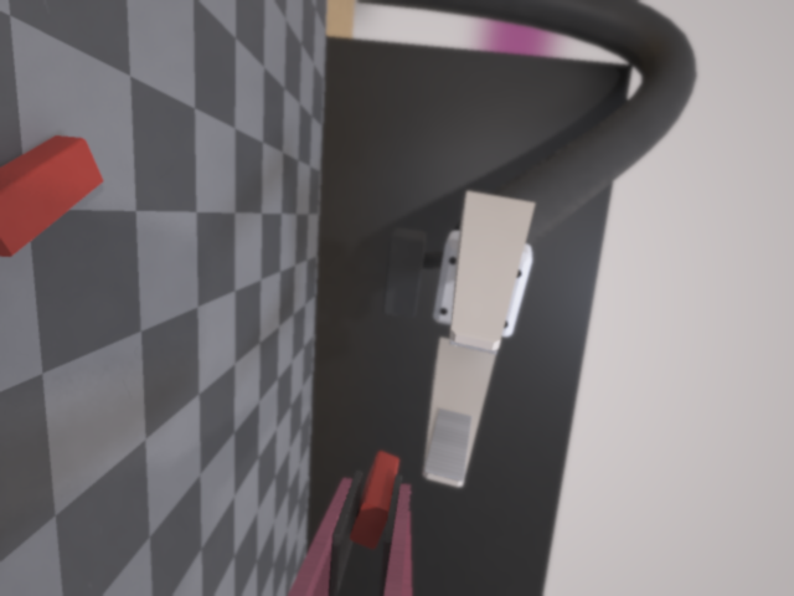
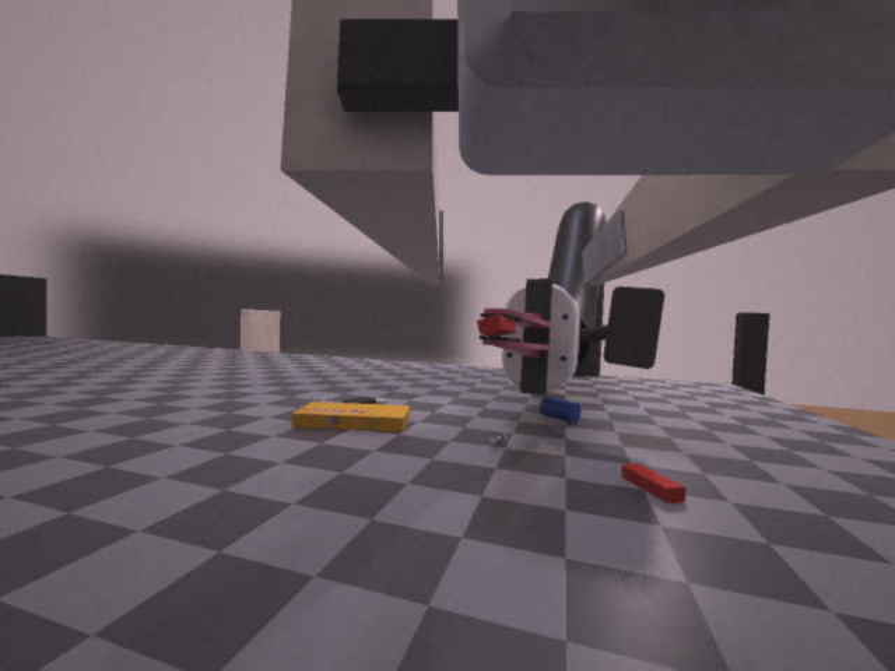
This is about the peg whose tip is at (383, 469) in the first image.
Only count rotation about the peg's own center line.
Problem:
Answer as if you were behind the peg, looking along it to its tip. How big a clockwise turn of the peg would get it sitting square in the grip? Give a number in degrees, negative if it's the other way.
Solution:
-17
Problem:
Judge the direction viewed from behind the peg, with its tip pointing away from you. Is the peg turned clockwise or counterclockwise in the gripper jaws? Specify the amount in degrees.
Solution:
clockwise, 17°
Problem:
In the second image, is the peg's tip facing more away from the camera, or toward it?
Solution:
toward
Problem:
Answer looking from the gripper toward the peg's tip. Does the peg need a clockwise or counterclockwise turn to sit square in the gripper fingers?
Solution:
counterclockwise
